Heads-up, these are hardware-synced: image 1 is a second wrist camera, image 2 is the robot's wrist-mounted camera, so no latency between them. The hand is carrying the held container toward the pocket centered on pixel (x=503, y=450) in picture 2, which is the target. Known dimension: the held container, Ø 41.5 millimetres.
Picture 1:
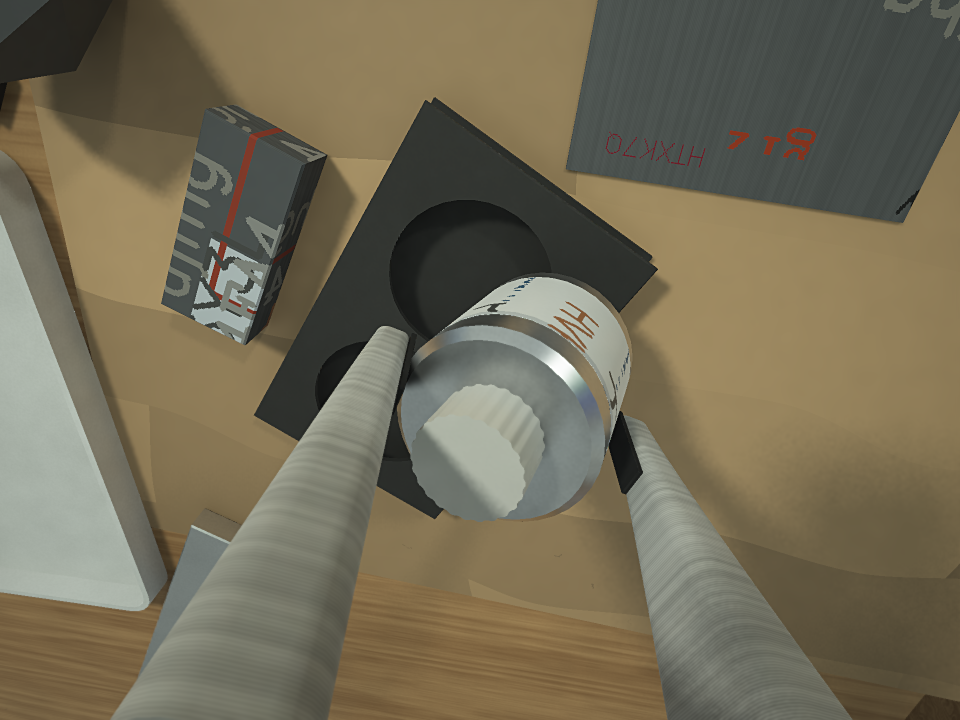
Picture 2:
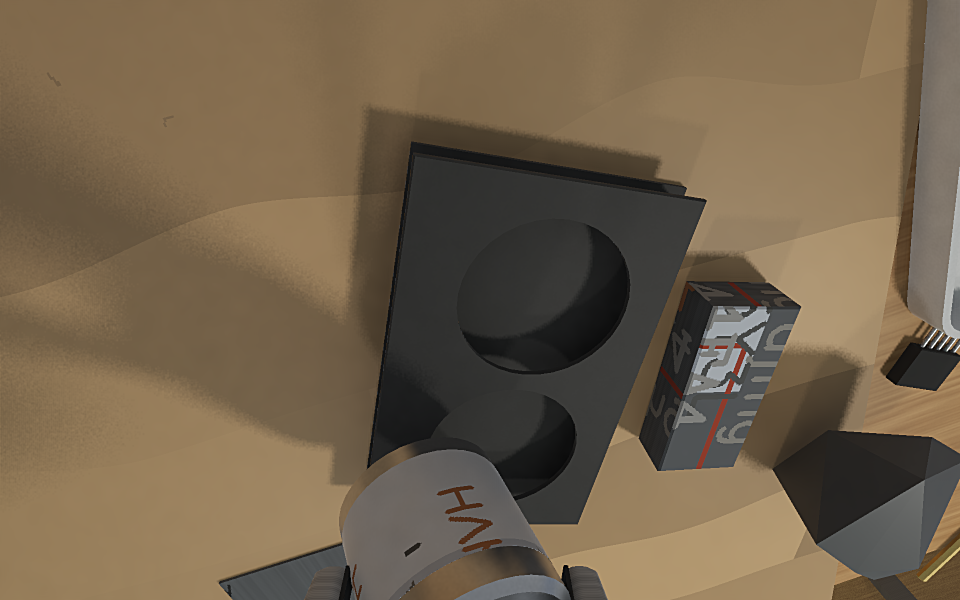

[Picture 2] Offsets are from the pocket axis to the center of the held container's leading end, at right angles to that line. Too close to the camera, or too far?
Too close.

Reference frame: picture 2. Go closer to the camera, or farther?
Farther.

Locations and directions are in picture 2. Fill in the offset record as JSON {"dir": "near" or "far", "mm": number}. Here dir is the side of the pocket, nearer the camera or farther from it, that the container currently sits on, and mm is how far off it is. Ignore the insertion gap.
{"dir": "near", "mm": 5}

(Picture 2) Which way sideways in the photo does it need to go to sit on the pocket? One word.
right

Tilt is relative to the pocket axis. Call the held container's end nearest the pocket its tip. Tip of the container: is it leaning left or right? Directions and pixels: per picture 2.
Left.

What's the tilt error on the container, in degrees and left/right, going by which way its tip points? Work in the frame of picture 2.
14° left

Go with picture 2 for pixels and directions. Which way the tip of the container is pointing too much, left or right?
It points too much to the left.
